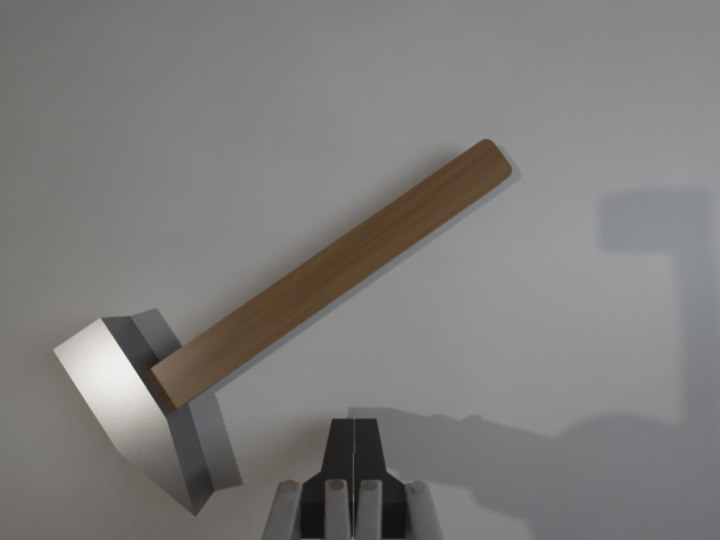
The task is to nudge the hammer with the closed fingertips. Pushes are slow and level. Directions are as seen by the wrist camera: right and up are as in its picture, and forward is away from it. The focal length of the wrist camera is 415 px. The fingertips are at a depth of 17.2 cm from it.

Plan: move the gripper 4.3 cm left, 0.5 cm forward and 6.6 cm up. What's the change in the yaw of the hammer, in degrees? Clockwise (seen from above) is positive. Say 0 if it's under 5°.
-31
